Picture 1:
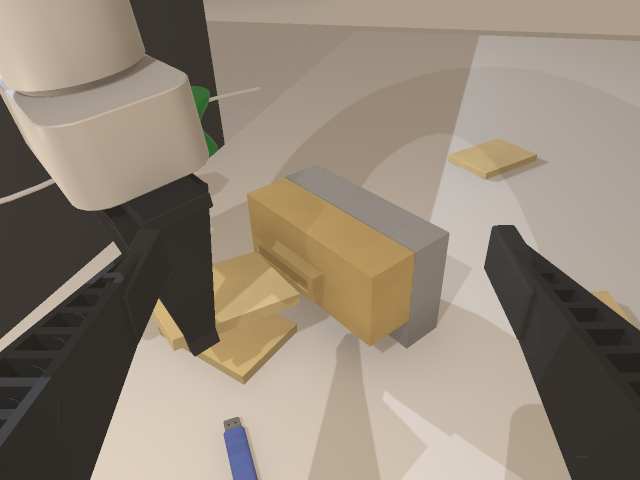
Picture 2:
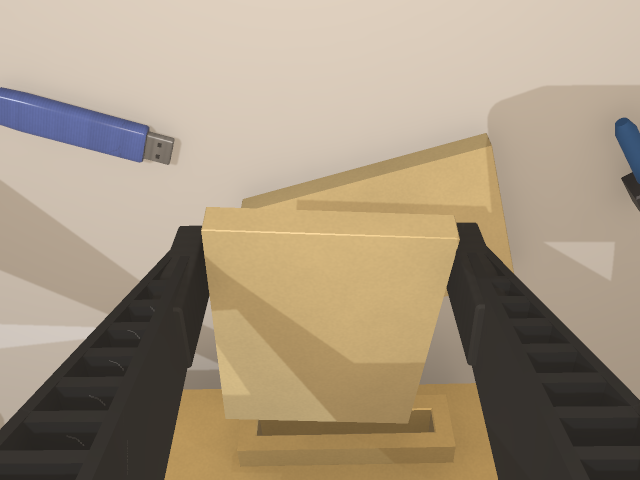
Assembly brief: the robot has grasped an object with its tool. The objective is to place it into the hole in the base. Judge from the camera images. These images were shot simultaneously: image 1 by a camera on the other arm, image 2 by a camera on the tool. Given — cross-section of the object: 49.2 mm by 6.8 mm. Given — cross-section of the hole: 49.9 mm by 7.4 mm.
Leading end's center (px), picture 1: (276, 276)
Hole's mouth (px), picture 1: (281, 266)
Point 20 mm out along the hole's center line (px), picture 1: (253, 281)
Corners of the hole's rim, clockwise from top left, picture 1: (257, 244), (307, 282), (307, 292), (258, 253)
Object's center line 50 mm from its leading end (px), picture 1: (193, 303)
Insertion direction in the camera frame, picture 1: [0.77, -0.38, 0.51]
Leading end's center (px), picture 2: (317, 410)
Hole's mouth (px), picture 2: (344, 421)
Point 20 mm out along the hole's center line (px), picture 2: (343, 376)
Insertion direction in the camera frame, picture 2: [0.04, 0.79, 0.62]
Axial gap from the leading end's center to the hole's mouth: 0.0086 m
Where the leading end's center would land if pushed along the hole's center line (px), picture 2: (318, 429)
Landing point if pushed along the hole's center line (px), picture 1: (288, 269)
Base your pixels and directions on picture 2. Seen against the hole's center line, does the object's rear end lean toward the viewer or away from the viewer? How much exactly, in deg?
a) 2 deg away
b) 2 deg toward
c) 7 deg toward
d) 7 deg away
c
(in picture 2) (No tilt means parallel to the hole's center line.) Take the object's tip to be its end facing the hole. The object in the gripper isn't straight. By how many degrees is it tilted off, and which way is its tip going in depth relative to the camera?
7°, tip away from the camera
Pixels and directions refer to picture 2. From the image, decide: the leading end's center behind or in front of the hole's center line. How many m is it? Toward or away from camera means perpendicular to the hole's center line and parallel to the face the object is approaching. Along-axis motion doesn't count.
In front, 0.0020 m
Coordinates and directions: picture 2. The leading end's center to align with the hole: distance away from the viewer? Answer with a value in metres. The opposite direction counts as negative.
0.0020
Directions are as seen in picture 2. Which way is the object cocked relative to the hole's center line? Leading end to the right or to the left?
Left
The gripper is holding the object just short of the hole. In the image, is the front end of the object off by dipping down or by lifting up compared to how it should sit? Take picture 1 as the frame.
down
